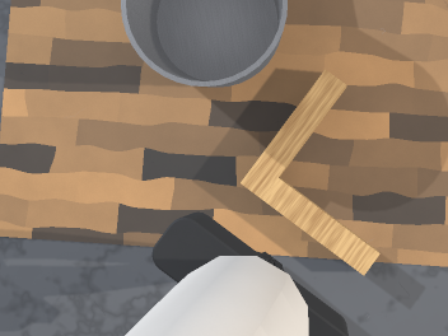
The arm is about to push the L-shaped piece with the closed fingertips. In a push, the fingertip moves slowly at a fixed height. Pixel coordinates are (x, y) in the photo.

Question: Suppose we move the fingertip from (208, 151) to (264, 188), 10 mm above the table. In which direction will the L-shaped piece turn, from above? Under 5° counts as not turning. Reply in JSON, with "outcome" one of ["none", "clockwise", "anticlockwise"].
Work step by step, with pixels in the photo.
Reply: In the photo, it goes mostly right.
The center of mass is at (306, 177).
The push's line passes below the center of mass.
Pushing right, below the center of mass, turns it counterclockwise.
Answer: {"outcome": "anticlockwise"}
